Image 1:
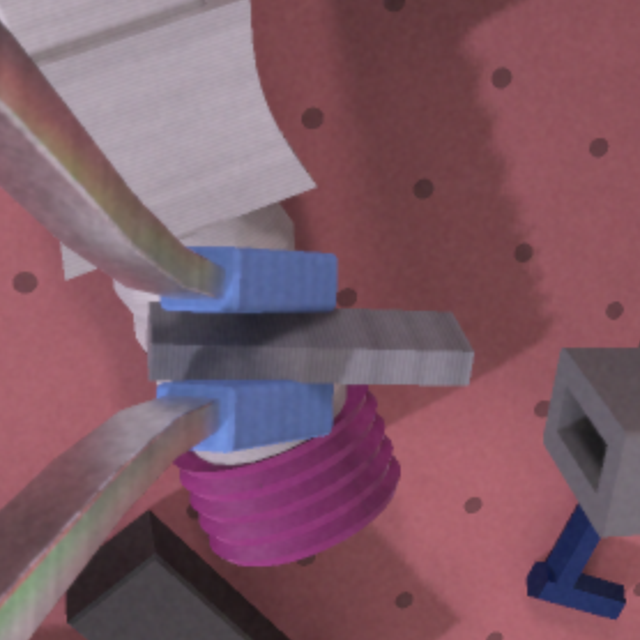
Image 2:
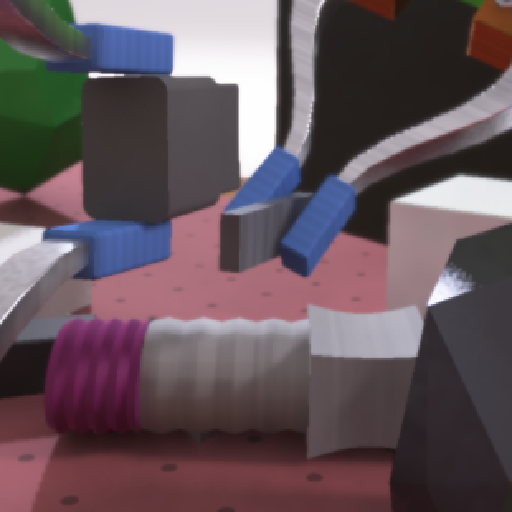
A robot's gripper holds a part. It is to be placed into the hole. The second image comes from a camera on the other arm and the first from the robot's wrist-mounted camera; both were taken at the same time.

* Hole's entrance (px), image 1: (580, 438)
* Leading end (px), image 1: (460, 347)
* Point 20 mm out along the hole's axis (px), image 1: (395, 441)
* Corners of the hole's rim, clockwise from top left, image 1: (566, 385), (607, 445), (596, 494), (556, 431)
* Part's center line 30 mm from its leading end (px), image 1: (195, 341)
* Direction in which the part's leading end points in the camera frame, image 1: [0.94, 0.05, 0.33]
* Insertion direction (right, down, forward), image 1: [0.93, 0.04, 0.36]
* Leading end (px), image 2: (229, 242)
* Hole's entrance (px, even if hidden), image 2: (209, 135)
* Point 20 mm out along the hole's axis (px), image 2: (259, 127)
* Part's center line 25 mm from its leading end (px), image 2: (286, 223)
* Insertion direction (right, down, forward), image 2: [-0.34, 0.03, -0.94]
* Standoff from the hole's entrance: 0.76 cm
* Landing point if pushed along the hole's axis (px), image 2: (209, 251)
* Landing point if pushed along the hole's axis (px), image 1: (520, 348)

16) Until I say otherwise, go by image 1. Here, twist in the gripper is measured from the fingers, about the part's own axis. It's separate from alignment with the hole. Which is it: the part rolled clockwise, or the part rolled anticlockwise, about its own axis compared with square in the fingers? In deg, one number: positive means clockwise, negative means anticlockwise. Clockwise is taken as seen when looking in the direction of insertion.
23

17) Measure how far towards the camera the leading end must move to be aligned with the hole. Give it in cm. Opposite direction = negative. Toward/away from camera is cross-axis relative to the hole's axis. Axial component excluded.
1.81

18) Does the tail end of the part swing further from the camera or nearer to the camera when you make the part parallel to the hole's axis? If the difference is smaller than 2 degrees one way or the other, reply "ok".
ok

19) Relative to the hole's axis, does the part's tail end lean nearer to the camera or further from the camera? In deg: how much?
Further, 1 degree

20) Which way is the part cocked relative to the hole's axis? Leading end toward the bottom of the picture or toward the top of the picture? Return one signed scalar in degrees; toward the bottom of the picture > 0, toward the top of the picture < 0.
1
